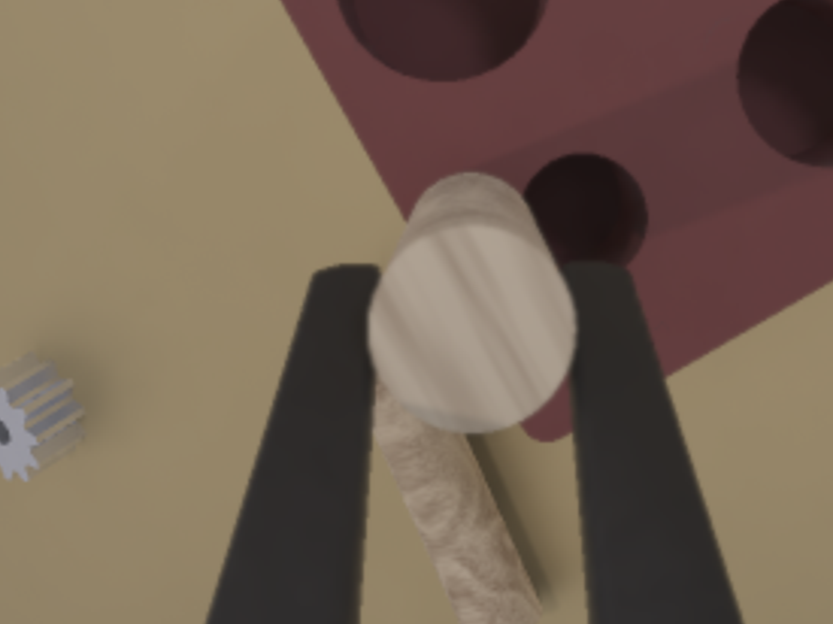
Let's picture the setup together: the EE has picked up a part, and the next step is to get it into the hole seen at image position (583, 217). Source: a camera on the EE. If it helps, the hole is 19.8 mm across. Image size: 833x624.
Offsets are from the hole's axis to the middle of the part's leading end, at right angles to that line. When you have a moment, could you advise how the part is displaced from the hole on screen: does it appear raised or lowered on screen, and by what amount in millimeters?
Lowered, 2.9 mm
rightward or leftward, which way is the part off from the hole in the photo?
leftward
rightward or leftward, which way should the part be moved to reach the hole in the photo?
rightward
